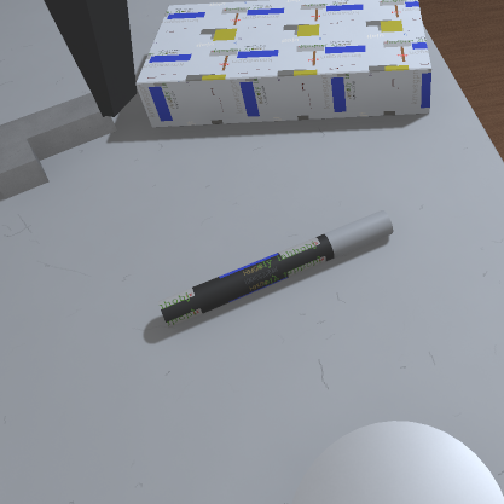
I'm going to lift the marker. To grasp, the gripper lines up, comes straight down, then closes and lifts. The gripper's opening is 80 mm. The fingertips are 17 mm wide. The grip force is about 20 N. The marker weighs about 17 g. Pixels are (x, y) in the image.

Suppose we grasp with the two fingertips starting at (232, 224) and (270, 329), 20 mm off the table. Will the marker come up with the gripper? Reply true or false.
false
